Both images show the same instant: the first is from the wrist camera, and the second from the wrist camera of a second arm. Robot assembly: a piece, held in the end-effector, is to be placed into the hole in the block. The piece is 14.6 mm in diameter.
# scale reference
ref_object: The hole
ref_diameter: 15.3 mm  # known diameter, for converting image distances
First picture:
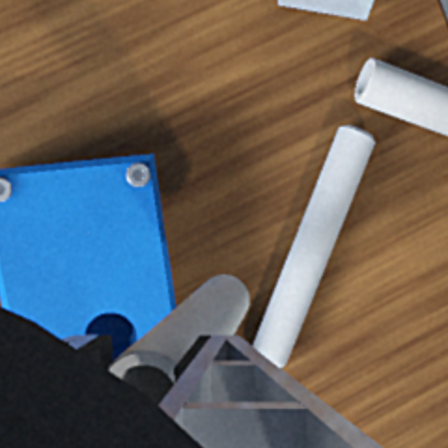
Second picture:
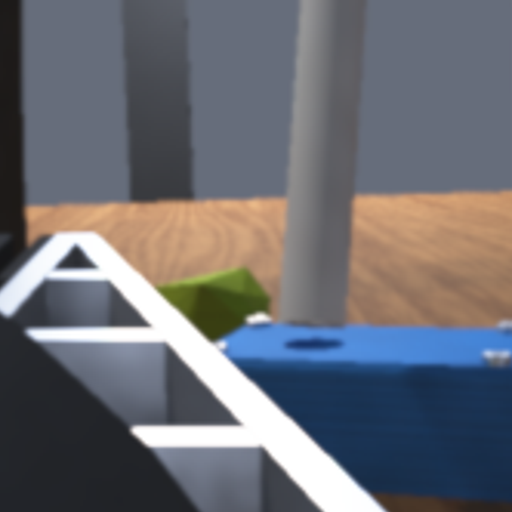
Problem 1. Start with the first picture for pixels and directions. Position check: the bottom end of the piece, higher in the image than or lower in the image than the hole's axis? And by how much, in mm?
Higher, 11.6 mm
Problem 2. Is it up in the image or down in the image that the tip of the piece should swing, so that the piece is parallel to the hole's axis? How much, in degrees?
0°
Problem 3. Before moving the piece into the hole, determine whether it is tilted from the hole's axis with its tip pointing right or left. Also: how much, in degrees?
Right, 16°
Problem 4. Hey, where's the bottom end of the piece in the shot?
(224, 299)
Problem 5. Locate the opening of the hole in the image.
(110, 337)
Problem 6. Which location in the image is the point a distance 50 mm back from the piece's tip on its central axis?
(200, 328)
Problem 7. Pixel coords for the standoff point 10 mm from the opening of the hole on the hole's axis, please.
(112, 343)
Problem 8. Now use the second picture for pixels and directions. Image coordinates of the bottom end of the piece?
(311, 325)
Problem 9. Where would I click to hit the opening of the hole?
(314, 344)
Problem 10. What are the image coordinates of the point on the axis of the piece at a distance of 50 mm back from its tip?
(327, 99)
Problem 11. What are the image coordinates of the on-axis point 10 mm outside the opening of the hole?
(313, 304)
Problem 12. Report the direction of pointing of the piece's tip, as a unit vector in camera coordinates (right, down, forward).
[-0.07, 0.99, -0.11]
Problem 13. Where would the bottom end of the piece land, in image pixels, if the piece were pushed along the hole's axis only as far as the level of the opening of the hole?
(312, 374)
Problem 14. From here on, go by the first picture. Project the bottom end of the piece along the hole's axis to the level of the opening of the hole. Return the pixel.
(218, 295)
